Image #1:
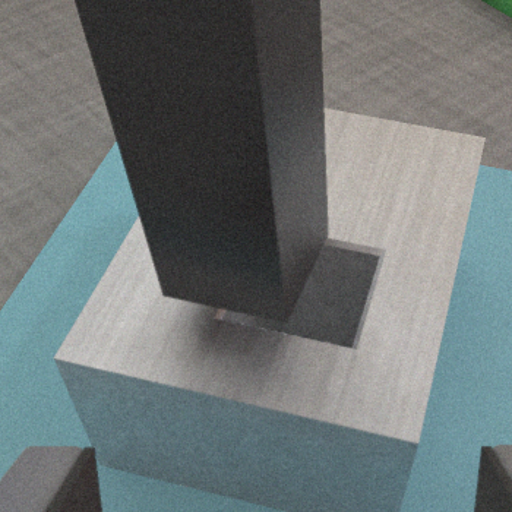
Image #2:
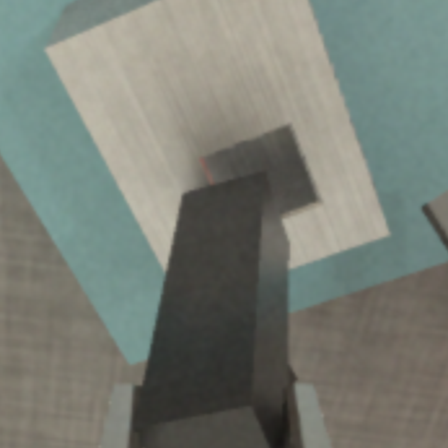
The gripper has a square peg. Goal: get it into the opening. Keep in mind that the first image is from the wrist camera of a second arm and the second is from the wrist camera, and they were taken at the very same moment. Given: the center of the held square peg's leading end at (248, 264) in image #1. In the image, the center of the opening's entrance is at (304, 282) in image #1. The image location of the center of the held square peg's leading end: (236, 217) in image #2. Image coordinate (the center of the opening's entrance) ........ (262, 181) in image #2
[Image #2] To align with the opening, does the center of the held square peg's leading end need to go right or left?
Right
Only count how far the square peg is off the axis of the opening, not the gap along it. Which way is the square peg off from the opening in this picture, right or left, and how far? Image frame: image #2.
Left, 8 mm
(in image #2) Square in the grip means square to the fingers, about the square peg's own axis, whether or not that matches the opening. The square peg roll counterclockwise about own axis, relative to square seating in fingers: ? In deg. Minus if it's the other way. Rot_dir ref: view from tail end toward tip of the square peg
20
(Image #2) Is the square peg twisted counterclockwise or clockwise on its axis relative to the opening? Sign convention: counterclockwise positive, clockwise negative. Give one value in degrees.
-4
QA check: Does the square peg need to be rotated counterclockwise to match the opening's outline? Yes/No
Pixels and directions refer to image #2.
Yes
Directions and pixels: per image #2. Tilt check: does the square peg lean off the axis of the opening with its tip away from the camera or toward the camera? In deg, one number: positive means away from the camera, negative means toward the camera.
-1
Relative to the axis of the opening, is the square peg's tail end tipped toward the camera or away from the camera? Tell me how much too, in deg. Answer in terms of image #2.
Away, 1°
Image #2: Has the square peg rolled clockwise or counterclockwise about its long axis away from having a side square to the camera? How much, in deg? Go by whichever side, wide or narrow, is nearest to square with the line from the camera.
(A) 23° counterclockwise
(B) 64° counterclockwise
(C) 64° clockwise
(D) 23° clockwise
A
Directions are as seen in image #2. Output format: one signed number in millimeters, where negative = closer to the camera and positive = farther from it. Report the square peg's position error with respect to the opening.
7
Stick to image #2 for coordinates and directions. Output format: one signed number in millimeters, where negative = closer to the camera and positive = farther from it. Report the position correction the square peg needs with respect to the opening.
-7
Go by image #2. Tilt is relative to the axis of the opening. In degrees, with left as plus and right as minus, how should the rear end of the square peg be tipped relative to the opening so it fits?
-4°
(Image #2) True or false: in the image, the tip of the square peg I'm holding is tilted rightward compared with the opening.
True
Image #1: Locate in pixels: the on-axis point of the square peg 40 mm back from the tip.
(213, 46)
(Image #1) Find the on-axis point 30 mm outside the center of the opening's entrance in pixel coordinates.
(306, 146)
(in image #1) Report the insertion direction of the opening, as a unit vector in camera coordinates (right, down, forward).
[-0.03, 0.55, 0.84]
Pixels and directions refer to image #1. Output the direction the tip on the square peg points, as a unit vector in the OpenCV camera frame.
[0.04, 0.57, 0.82]
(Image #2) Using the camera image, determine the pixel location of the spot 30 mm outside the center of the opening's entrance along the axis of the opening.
(266, 239)
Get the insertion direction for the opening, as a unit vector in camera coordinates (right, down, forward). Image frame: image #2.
[0.01, -0.57, 0.82]
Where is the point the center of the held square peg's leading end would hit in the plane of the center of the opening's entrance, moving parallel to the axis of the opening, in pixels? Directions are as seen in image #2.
(236, 206)
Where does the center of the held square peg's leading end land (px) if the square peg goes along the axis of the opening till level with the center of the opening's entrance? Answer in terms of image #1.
(249, 288)
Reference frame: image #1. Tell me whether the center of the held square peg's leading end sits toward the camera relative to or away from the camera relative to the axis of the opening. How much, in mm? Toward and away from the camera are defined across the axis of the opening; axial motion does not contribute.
Toward, 1 mm
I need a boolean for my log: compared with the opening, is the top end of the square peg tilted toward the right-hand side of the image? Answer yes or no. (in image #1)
no
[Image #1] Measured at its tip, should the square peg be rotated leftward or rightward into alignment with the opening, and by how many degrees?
Leftward, 4°
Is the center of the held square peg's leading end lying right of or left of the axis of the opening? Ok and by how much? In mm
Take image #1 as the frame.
Left, 10 mm
